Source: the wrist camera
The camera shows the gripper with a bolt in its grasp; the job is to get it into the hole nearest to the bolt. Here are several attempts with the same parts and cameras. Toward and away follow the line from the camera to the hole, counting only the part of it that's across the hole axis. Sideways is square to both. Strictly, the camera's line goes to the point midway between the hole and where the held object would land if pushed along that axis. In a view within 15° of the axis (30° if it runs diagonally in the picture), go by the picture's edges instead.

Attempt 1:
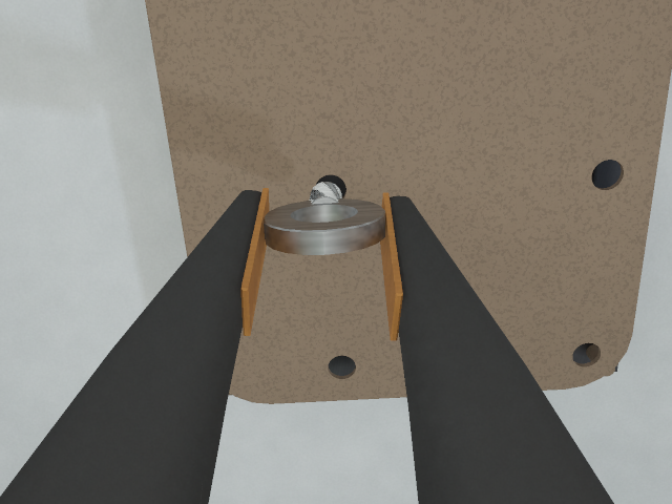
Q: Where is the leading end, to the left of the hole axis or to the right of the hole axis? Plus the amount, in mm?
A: Left, 1.1 mm
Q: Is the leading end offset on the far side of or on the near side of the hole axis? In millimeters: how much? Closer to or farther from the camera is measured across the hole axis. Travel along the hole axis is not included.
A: Near side, 1.5 mm
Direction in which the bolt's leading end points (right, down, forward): [-0.02, -0.29, 0.96]

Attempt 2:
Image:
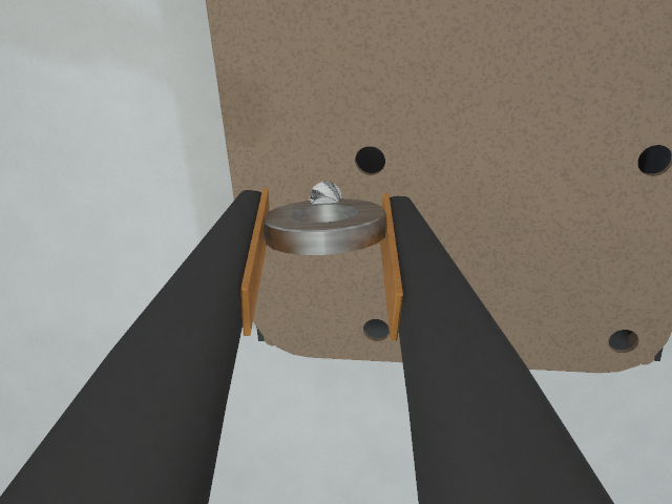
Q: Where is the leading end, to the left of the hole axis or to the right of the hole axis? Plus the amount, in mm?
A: Left, 7.1 mm
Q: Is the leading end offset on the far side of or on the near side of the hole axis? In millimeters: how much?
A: Far side, 5.5 mm
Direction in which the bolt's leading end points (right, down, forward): [-0.02, -0.29, 0.96]

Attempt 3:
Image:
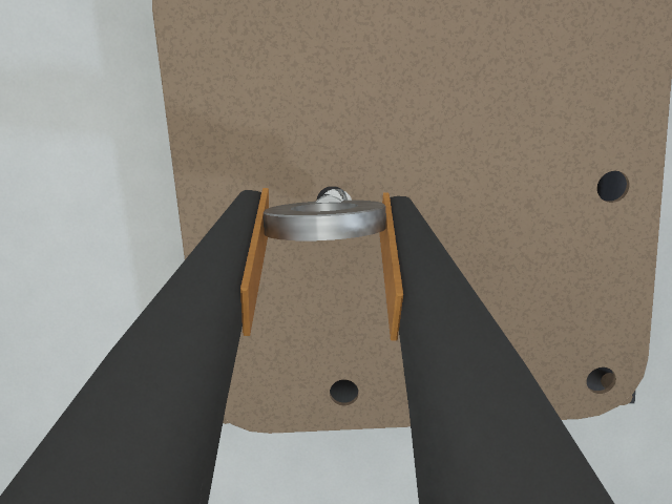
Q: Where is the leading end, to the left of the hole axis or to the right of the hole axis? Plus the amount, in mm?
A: Right, 1.2 mm
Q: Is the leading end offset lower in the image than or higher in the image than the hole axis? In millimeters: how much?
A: Higher, 1.0 mm
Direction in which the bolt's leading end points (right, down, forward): [0.09, -0.16, 0.98]

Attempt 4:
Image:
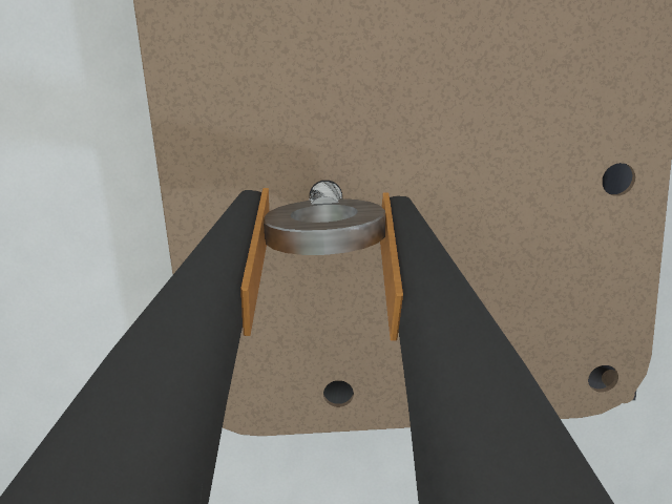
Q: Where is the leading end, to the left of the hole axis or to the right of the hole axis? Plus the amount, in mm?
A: 0.0 mm
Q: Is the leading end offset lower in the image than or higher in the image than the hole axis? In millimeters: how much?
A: 0.0 mm
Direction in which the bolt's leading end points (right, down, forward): [-0.02, -0.29, 0.96]
